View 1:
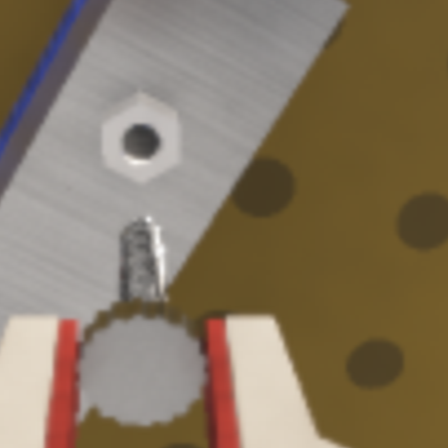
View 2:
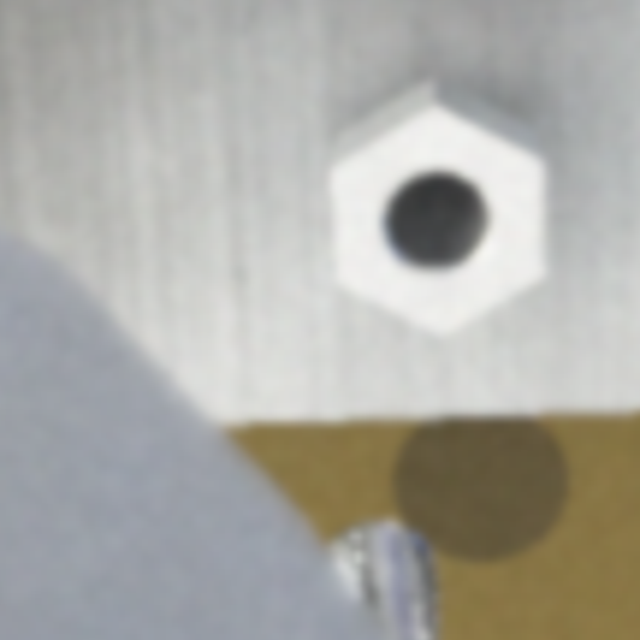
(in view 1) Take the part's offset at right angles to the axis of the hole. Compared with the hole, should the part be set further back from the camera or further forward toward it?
Further back
